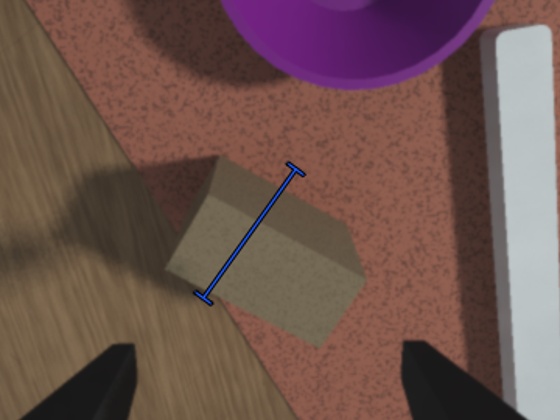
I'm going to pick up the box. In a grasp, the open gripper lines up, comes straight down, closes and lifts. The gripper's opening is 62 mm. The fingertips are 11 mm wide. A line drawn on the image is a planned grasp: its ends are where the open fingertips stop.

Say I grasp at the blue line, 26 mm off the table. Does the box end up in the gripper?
Yes
